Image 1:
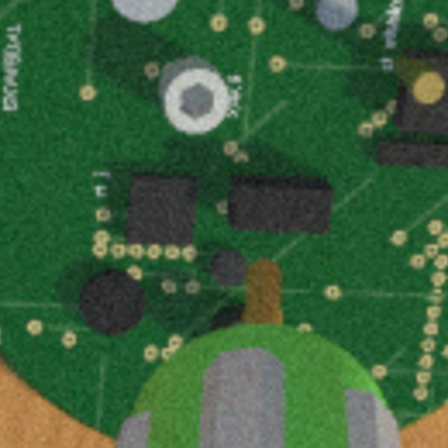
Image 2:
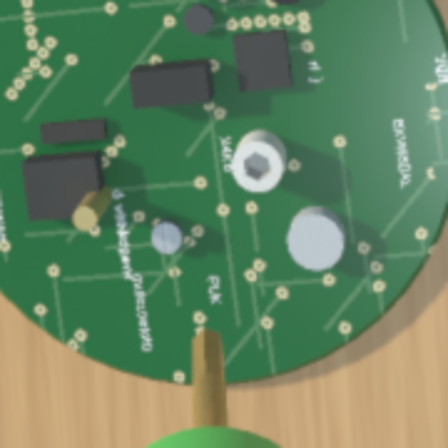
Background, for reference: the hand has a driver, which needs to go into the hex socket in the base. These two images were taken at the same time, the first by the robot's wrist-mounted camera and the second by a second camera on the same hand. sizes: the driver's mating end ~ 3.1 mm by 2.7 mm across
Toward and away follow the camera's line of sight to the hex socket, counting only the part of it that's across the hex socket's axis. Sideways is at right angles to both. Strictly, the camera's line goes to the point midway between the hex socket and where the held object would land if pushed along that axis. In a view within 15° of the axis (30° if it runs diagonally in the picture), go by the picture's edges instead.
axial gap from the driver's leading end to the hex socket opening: 52.2 mm
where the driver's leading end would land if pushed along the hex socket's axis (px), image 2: (272,166)
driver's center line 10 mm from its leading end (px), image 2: (208,390)
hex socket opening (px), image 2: (257,166)
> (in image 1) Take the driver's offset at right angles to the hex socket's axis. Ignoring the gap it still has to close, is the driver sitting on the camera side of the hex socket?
Yes
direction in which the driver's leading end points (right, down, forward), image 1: [0.07, -0.48, 0.88]
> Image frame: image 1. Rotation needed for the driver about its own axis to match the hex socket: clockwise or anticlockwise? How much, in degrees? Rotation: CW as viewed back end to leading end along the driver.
5° clockwise
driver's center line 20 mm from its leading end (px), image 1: (261,364)
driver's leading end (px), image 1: (263,274)
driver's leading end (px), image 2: (207,343)
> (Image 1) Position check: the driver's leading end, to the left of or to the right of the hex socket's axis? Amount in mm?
1.7 mm left
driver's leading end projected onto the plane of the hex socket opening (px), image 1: (176,99)
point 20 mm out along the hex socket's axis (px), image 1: (227,159)
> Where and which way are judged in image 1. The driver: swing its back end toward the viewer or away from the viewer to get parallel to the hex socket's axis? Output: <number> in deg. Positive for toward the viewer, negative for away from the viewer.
-5
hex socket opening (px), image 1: (196,101)
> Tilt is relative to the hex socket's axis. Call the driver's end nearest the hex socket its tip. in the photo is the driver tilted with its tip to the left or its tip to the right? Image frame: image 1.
right
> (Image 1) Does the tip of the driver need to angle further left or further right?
Further left
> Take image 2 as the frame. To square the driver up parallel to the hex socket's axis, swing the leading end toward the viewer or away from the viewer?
toward
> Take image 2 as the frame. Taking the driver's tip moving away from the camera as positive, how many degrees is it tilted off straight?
5°
